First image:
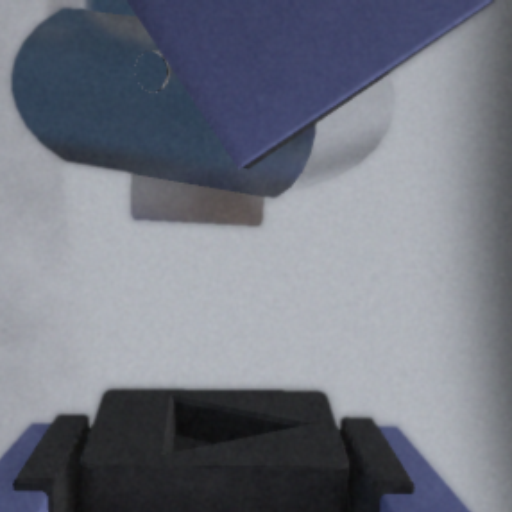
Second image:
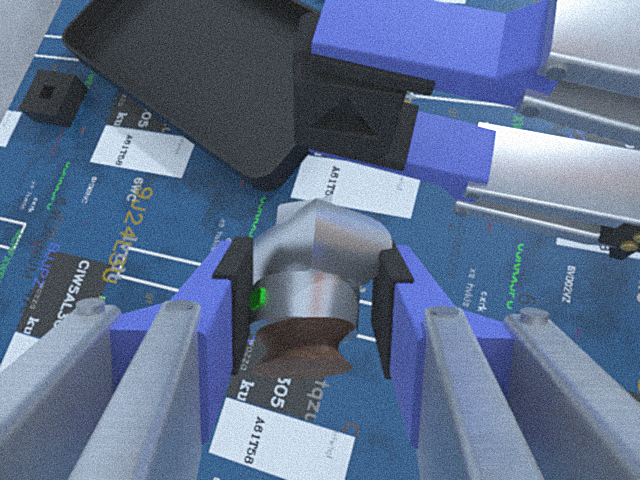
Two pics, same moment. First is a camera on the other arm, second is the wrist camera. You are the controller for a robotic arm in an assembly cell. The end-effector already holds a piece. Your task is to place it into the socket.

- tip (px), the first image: (197, 215)
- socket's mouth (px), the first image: (215, 422)
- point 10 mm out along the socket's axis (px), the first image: (215, 353)
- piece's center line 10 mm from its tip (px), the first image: (200, 138)
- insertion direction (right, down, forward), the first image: [-0.01, 0.93, 0.36]
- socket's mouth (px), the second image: (344, 122)
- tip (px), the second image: (313, 207)
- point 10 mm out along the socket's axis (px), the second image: (340, 151)
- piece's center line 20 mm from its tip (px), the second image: (307, 273)
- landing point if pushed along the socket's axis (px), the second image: (326, 124)
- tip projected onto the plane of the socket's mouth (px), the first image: (197, 409)
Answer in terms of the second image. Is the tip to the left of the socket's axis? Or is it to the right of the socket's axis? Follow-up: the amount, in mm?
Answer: left, 5.3 mm
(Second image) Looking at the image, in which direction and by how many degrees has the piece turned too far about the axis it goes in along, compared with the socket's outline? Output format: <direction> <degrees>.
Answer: clockwise 31
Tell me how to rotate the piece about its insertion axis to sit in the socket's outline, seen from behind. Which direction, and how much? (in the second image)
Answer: Counterclockwise, 31 degrees
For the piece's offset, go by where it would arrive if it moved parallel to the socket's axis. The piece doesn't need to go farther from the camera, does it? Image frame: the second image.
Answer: No, it doesn't.
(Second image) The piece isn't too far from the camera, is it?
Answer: Yes, it is.
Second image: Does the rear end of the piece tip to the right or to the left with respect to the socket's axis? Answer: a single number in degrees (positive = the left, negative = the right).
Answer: -4
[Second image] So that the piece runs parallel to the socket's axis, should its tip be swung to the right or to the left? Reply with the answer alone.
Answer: right
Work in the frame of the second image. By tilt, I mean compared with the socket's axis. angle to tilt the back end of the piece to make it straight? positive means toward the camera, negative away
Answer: -2°
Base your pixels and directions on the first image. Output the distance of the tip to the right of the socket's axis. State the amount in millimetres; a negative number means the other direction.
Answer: -2.5
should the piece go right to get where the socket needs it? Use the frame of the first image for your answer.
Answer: yes
